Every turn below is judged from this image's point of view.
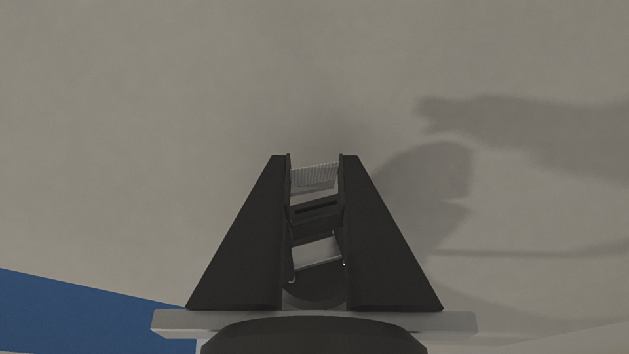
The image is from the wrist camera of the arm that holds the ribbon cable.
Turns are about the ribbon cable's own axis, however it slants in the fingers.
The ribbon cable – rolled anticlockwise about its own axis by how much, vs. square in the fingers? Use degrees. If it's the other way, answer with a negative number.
13
